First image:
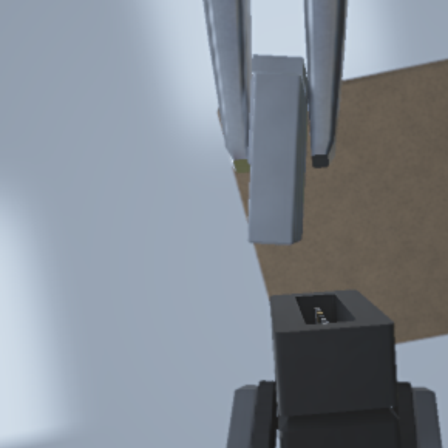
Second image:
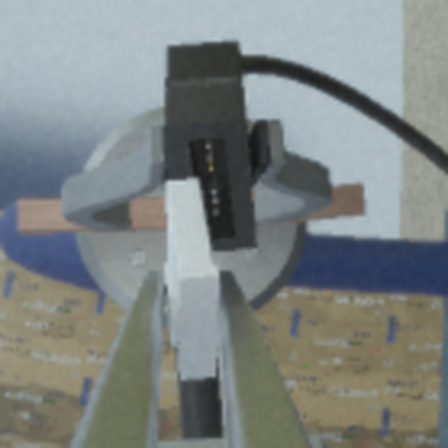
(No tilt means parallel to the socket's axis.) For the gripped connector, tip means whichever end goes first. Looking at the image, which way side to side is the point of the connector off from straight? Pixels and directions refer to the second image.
Left
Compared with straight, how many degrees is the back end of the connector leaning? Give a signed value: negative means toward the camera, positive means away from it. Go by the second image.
-2°
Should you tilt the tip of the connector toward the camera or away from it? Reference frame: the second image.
toward
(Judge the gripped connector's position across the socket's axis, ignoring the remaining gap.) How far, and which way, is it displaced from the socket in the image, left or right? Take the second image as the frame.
5 mm left
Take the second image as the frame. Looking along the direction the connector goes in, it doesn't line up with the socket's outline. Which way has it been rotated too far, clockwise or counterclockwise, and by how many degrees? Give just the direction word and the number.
clockwise 6
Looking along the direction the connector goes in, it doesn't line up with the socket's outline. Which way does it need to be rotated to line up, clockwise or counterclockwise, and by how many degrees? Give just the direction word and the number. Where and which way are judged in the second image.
counterclockwise 6
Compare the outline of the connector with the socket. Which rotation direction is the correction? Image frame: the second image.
Counterclockwise
